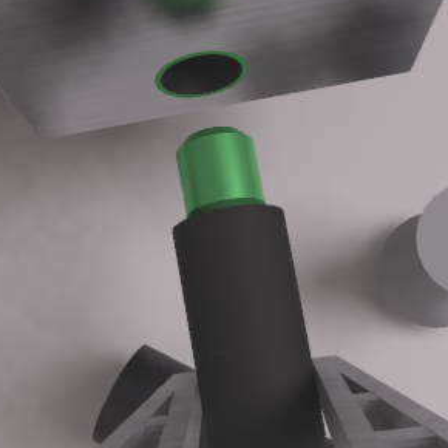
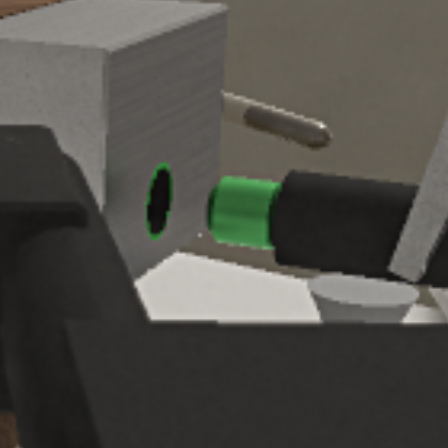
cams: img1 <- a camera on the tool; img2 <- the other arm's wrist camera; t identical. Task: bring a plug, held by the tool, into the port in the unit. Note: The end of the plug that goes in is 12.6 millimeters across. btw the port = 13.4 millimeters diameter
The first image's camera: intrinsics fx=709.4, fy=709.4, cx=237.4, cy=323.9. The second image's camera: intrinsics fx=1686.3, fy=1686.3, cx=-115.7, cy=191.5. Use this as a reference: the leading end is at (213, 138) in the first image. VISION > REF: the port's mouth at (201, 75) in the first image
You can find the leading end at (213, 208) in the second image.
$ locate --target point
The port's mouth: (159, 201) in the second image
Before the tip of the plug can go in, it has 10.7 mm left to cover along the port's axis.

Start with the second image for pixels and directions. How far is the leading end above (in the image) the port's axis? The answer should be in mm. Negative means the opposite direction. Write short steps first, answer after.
Leading end at (213, 208), port at (159, 201)
Gap along the axis ≈ 10.7 mm
Pushed straight in, it lands at (159, 200)
Its miss has a component of 0.7 px up in the image
Scale that way ≈ 5.22 px/mm
Offset = 0.7 / 5.22 = 0.1 mm
Answer: 0.1
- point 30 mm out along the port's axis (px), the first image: (234, 255)
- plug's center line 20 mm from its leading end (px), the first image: (234, 259)
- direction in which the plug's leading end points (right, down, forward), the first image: [-0.17, -0.98, 0.12]
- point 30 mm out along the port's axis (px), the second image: (315, 222)
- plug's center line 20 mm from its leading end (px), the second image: (318, 222)
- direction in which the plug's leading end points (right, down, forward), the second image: [-0.88, -0.12, 0.46]
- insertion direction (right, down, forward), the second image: [-0.88, -0.13, 0.46]
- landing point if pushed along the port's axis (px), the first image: (201, 75)
